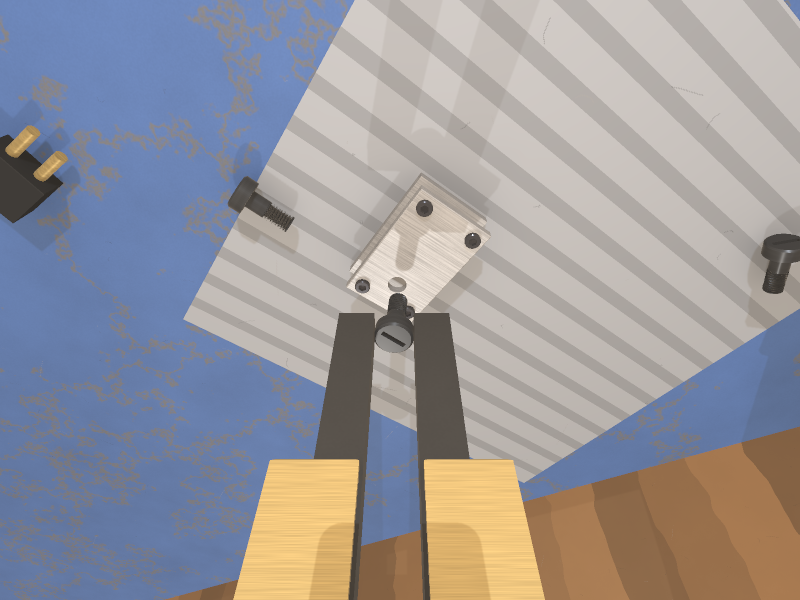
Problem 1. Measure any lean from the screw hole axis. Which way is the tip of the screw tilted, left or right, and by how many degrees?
Right, 2 degrees
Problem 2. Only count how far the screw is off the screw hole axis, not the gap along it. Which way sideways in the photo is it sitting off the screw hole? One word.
right
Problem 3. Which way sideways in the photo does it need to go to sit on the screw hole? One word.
left
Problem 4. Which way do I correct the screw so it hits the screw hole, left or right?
left
